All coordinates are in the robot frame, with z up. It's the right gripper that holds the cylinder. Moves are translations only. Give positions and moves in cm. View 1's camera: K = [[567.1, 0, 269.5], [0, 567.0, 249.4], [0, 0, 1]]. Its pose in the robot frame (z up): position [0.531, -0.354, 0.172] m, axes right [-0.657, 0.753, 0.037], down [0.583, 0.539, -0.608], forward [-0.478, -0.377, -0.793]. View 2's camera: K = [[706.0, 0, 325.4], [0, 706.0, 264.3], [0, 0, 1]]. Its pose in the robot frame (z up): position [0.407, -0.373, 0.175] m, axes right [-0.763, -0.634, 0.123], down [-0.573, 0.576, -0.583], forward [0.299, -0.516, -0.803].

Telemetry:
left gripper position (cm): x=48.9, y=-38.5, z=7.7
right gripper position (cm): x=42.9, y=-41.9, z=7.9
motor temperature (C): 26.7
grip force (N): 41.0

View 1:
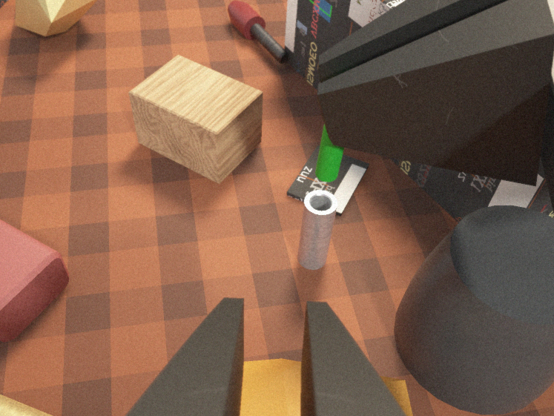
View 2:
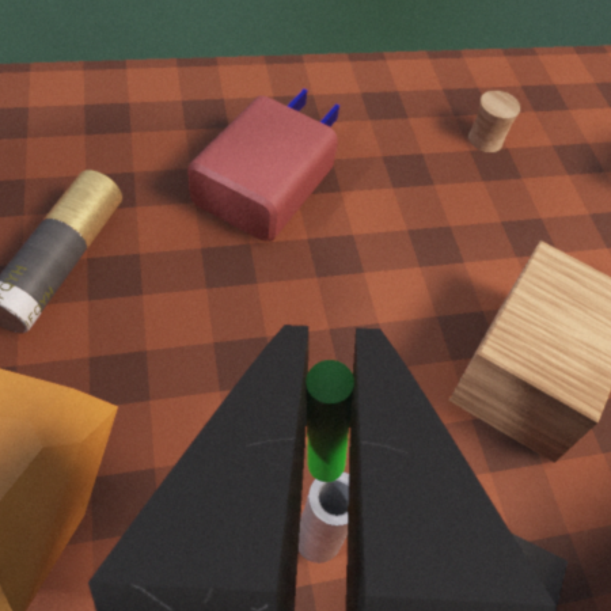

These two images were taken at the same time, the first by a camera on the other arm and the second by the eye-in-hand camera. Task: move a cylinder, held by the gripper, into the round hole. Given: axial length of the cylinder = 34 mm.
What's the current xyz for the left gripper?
x=48.9, y=-38.5, z=7.7
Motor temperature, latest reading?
26.7 C
